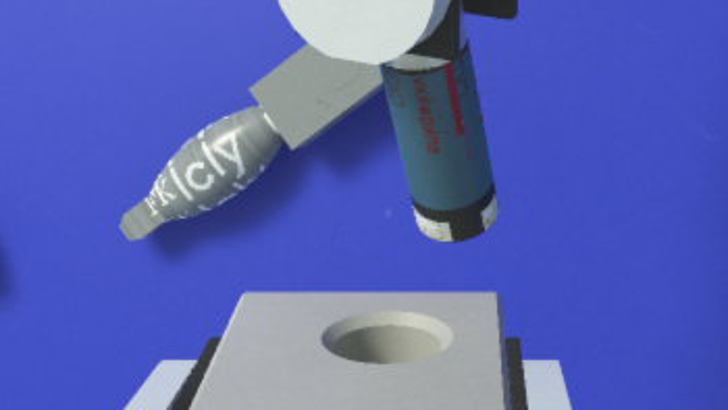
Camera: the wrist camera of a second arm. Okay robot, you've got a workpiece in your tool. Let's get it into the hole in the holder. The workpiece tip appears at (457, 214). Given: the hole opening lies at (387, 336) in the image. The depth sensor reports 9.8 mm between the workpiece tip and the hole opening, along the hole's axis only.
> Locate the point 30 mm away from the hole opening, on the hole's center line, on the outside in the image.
(383, 82)
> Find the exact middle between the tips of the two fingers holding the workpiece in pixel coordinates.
(409, 26)
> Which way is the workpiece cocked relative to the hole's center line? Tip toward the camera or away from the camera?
Away
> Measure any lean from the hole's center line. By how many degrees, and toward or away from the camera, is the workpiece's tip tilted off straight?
26.1 degrees, away from the camera.
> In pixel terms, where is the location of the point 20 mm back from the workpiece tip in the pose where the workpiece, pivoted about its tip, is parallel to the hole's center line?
(457, 58)
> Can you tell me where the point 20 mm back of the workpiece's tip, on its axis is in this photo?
(432, 91)
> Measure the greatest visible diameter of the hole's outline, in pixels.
110 px
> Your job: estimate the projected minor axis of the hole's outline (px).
44 px
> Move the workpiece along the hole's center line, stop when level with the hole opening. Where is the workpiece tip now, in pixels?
(457, 288)
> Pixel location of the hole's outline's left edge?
(332, 337)
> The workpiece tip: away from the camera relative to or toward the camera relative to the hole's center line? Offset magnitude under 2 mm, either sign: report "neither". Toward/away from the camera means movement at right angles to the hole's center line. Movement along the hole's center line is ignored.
Away
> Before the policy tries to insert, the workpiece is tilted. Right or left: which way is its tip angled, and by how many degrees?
Right, 9.3 degrees
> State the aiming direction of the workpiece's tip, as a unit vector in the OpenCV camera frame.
[0.15, 0.76, 0.63]
